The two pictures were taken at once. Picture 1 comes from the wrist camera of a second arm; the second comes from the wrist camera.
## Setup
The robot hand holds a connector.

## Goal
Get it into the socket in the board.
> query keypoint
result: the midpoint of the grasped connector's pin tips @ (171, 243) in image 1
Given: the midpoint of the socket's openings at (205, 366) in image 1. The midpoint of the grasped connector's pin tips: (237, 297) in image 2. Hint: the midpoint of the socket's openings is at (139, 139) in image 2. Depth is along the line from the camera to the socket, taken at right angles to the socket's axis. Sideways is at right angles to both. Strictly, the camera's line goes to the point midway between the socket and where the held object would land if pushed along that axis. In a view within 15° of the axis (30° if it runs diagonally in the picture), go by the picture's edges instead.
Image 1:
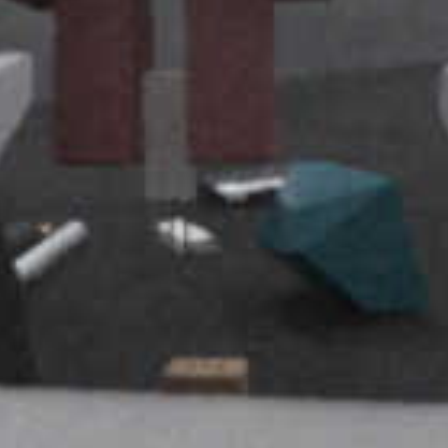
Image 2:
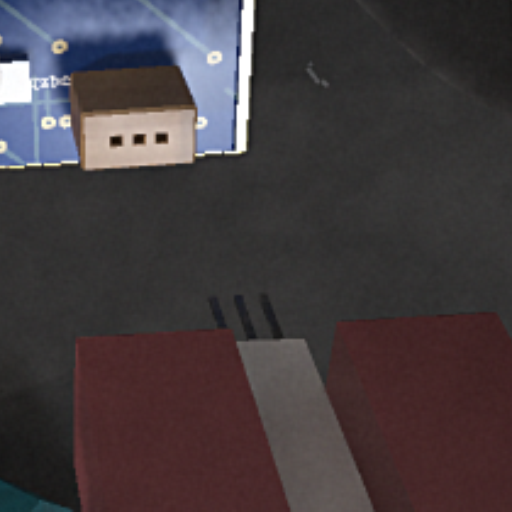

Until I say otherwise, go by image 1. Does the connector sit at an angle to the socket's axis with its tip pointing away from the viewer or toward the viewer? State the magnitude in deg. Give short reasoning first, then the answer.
If it were straight, the connector would be seen about 79° from end-on
It's seen about 77° from end-on
Its tail end leans 79 - 77 = 2° toward the viewer, so its tip points away from the viewer
Final answer: 2° away
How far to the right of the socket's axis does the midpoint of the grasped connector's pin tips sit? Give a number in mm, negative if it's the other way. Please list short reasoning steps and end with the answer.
Tip at (171, 243), socket at (205, 366)
Gap along the axis ≈ 18.5 mm
Pushed straight in, it lands at (174, 352)
Its miss has a component of 30.6 px to the left
Scale that way ≈ 5.92 px/mm
Offset = 30.6 / 5.92 = 5.2 mm
Final answer: -5.2
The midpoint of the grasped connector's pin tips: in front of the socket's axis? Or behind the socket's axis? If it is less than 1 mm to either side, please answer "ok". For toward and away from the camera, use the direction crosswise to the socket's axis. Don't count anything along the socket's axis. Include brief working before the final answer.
Image 1: tip at (171, 243), socket at (205, 366)
Image 2: tip at (237, 297), socket at (139, 139)
Let g be the gap along the axis, d the offset away from image 1's camera, and s the offset to the right in image 1
s ≈ -5.2 mm
In image 1 it looks 20.1 mm out along the axis: 0.95 g + 0.31 d = 20.1
In image 2 it looks 18.0 mm out along the axis: 0.61 g + 0.79 d - 0.07 s = 18.0
Solving: g = 18.5 mm, d = 8.0 mm
Final answer: behind
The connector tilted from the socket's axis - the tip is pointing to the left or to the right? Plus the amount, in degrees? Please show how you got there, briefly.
Tip at (171, 243)
20 mm back along its center line: (170, 128)
If it were straight, that would be at (167, 127)
The difference has a component of 2.8 px to the right
At about 5.68 px/mm, that's 2.8 / 5.68 = 0.5 mm
Its tail end leans asin(0.5 / 20) = 1° that way, so its tip points to the left
Final answer: 1° left
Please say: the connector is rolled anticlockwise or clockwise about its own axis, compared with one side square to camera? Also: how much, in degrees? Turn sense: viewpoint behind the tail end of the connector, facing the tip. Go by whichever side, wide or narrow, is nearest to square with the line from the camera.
Can't tell exactly from this view: probably between 19° clockwise and 26° anticlockwise. A closer look or another angle would help.
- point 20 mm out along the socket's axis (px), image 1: (201, 242)
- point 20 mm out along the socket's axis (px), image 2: (178, 258)
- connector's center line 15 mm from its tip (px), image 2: (277, 409)
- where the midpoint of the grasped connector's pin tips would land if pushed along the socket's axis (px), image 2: (194, 185)
